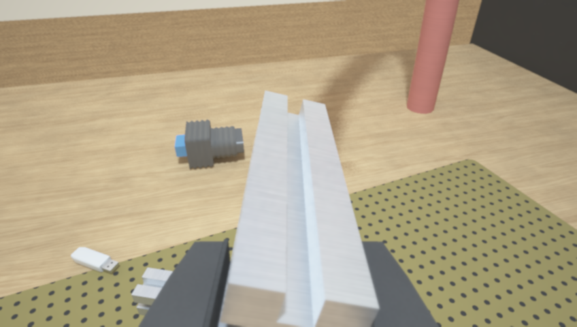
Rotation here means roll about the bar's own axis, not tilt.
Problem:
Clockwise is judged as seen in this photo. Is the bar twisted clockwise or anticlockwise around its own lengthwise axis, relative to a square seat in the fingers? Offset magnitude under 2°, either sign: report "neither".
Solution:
clockwise

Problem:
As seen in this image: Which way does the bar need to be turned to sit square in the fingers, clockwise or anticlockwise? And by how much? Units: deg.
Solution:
13° anticlockwise

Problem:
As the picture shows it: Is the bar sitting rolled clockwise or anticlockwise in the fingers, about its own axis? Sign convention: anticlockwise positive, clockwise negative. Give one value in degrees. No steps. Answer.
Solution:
-13
